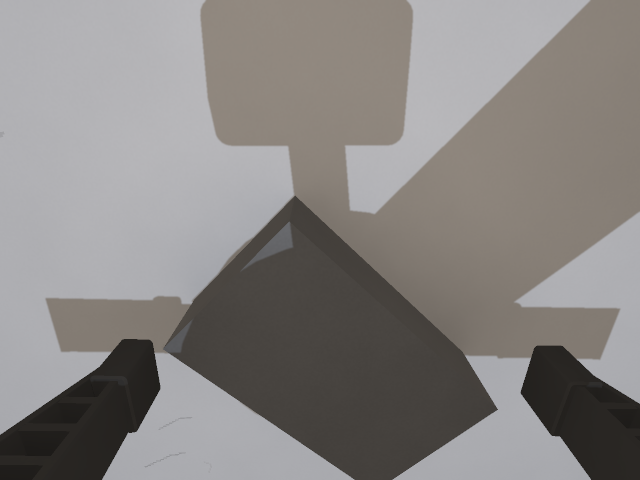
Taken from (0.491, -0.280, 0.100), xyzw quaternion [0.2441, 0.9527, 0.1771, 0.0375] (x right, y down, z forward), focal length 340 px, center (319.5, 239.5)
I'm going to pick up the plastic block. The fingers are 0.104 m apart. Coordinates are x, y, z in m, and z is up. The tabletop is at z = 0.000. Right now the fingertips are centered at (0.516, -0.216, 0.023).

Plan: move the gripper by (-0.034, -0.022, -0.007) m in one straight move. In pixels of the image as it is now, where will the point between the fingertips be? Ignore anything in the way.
(418, 240)

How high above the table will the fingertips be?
0.017 m

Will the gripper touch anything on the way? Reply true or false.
true
